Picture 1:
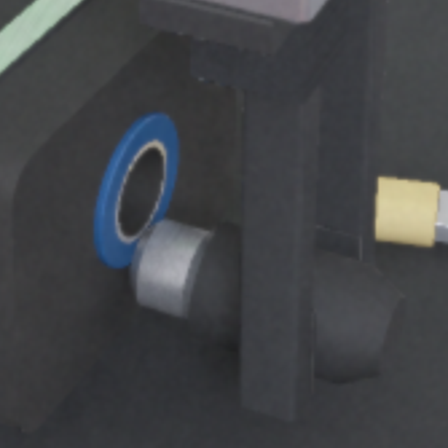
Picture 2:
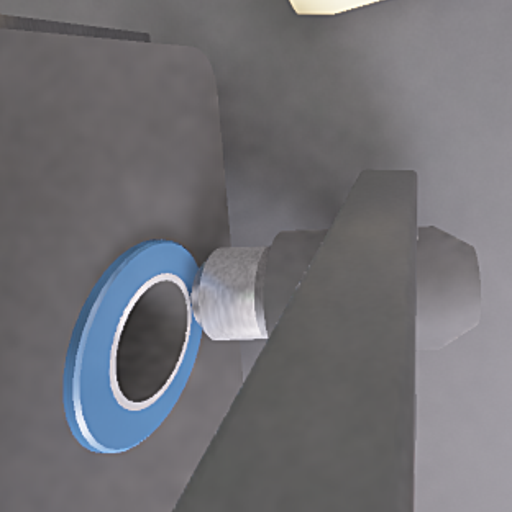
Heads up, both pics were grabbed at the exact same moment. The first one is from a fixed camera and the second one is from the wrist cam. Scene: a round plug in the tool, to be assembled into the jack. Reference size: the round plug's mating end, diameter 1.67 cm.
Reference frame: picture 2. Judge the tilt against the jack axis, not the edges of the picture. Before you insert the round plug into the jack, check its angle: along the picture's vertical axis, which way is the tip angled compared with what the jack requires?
Down
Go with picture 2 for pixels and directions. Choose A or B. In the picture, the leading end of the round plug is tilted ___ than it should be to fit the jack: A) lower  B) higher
A
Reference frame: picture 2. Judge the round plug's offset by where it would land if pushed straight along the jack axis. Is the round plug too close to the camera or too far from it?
Too far
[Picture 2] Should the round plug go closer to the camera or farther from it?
Closer
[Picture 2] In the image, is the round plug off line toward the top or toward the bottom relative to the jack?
Toward the top
